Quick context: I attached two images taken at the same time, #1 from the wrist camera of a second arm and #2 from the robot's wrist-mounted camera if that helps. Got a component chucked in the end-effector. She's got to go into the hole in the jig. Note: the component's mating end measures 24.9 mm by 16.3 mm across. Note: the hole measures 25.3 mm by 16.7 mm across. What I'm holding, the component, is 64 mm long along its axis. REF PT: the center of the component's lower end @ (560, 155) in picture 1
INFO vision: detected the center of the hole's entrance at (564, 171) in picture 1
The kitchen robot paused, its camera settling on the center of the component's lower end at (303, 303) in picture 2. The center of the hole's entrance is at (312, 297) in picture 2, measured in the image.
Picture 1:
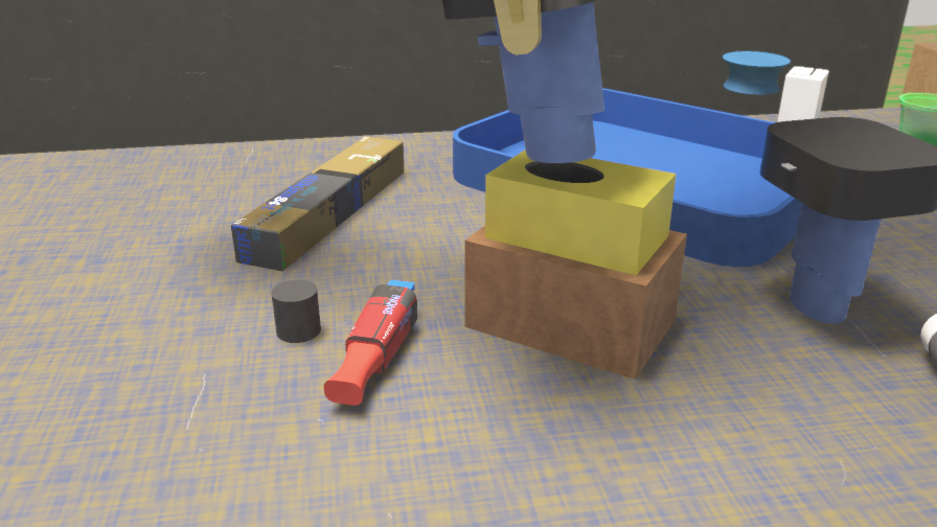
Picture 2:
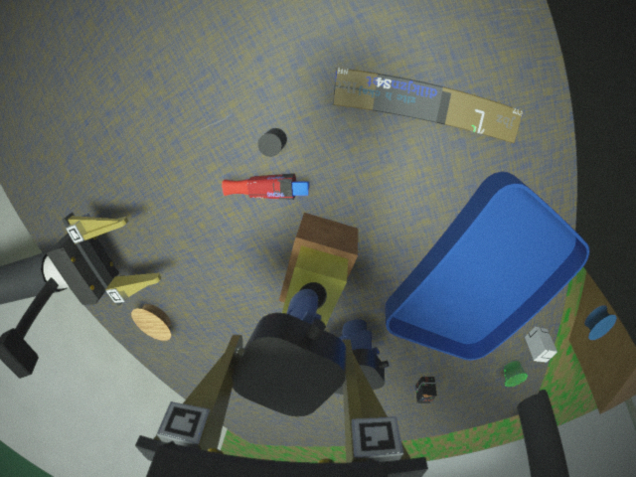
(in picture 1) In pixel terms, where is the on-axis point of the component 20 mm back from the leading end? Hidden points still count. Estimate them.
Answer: (552, 92)
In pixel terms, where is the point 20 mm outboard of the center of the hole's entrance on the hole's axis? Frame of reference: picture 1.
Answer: (567, 111)
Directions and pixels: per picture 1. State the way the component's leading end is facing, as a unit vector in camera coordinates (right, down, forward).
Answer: [0.17, 0.90, 0.39]
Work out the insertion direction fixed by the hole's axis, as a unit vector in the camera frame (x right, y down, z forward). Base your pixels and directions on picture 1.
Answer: [0.00, 0.89, 0.46]
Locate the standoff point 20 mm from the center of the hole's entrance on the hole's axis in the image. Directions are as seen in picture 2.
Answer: (307, 320)
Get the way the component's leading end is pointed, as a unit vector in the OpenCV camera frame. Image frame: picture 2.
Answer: [0.11, -0.38, 0.92]
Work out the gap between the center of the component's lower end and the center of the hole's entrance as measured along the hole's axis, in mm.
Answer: 7.0
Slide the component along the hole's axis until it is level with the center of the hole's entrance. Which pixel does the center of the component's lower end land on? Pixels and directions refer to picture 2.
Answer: (305, 295)
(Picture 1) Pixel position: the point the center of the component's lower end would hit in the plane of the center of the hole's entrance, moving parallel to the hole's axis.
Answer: (559, 175)
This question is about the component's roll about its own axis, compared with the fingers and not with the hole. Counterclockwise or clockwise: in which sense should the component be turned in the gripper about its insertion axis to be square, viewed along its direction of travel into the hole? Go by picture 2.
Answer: Counterclockwise
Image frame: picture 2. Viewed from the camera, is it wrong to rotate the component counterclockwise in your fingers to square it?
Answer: No
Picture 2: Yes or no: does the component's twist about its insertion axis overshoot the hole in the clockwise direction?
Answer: Yes
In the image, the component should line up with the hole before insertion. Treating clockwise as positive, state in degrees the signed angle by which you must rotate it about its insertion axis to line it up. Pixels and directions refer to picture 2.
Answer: -11.4°
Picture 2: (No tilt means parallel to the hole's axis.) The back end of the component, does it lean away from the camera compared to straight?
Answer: No
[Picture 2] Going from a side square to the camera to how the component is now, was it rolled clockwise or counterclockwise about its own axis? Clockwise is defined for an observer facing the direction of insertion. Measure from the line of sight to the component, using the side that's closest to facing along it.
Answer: Clockwise
